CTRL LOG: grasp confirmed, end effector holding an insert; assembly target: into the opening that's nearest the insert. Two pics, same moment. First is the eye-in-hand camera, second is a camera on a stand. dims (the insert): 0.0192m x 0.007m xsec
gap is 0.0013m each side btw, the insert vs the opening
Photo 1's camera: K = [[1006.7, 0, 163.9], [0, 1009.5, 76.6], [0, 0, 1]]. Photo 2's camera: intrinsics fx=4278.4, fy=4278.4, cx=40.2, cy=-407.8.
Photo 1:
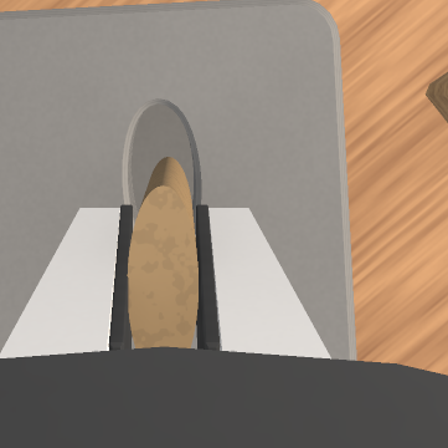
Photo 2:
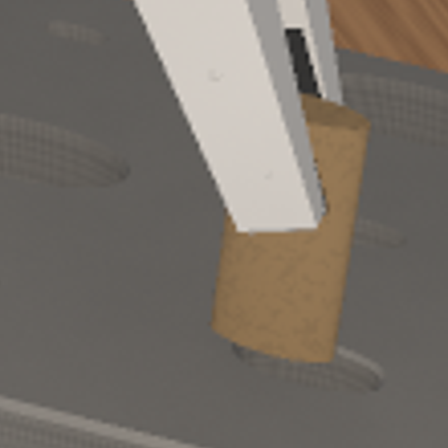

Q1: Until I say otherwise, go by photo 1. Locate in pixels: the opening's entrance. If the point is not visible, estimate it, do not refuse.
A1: [161, 181]
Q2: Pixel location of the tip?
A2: [168, 226]
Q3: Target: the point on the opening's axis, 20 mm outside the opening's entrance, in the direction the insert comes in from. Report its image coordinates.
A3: [160, 197]
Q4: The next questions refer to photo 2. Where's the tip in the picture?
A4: [272, 340]
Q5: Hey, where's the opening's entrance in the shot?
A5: [309, 362]
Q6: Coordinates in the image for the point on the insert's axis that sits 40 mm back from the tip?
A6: [304, 117]
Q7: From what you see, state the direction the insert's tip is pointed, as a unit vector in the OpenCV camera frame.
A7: [-0.09, 0.88, 0.46]
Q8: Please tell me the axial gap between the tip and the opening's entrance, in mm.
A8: 2.8 mm
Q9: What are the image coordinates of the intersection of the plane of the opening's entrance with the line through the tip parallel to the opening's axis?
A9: [270, 355]
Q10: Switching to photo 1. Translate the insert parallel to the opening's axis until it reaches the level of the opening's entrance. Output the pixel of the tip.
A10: [168, 223]
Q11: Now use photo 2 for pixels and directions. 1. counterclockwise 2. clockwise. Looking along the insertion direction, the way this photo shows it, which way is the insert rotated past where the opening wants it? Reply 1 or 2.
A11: 2
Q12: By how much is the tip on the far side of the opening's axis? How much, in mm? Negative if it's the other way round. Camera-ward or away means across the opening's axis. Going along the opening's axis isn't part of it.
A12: 0.2
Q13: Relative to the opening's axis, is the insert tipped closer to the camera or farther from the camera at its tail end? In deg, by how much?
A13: farther, 1°
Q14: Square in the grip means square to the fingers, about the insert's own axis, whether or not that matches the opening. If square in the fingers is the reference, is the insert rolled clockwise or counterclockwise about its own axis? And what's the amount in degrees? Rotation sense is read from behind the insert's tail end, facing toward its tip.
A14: 0°
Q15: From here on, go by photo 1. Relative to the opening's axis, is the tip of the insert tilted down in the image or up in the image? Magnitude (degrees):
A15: 0°
